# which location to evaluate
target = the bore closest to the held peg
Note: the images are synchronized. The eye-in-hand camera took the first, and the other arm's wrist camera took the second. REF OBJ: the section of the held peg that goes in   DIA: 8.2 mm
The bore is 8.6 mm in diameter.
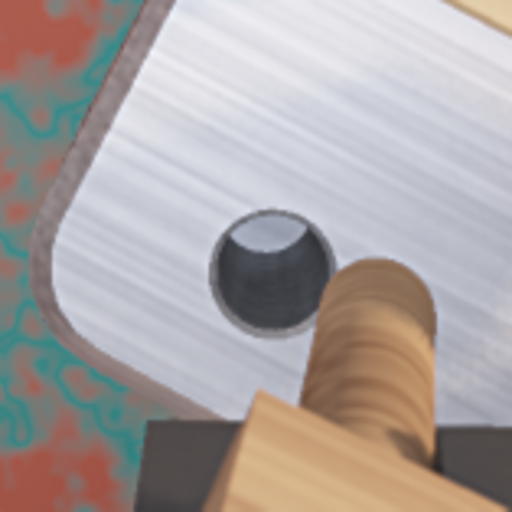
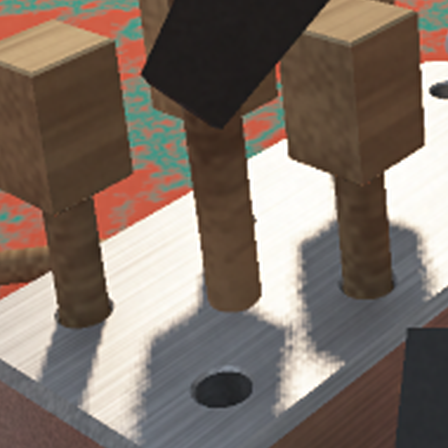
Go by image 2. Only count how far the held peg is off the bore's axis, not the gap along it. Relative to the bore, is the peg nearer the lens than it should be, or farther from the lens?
Farther

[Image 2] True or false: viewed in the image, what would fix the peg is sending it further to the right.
False

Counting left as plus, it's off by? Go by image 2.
-3.3 mm

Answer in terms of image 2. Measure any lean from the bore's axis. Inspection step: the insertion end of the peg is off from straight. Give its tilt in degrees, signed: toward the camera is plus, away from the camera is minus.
-6°
